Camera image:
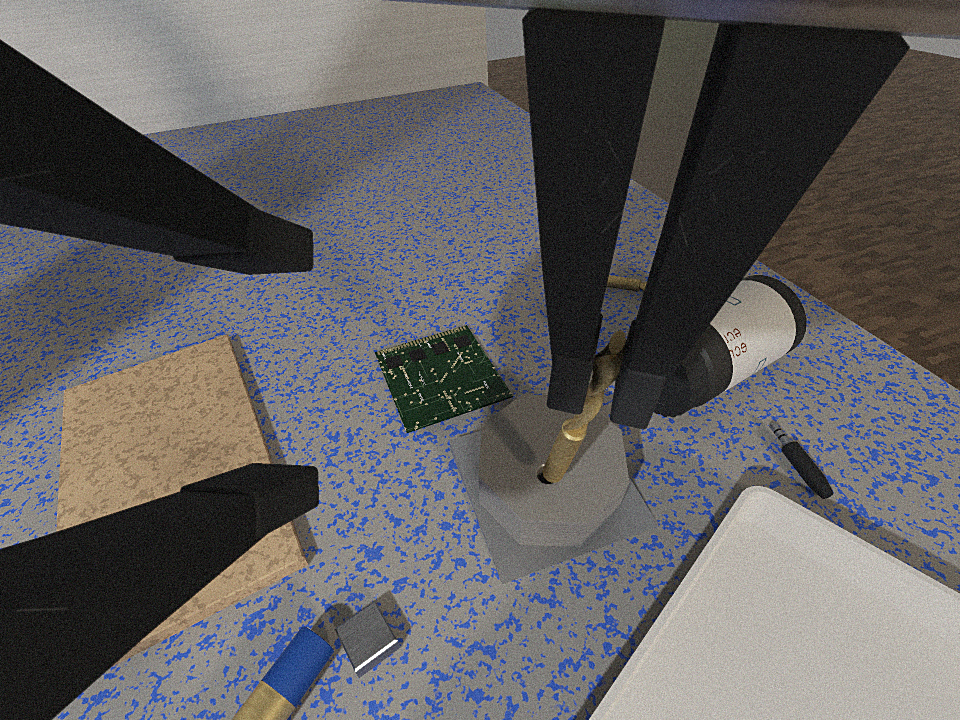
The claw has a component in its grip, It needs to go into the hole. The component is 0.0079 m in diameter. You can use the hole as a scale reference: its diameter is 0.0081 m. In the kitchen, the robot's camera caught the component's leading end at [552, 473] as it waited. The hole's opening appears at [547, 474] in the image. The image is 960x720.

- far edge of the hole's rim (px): [548, 465]
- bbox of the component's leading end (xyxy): [544, 465, 560, 481]
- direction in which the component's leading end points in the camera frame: [-0.07, 0.56, 0.83]
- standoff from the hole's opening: 0.0094 m
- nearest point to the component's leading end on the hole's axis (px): [549, 461]
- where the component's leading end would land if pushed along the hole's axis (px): [550, 485]

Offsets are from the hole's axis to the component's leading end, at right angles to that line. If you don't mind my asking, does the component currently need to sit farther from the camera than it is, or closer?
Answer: farther

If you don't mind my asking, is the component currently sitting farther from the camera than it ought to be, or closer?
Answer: closer

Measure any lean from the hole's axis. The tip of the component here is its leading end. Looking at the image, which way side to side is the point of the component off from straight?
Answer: Left

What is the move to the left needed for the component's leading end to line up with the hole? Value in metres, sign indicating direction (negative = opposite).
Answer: 0.0020

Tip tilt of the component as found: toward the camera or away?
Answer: As found, the tip is tilted 6.2° away from the camera.

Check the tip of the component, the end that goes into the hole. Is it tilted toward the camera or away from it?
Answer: Away from it
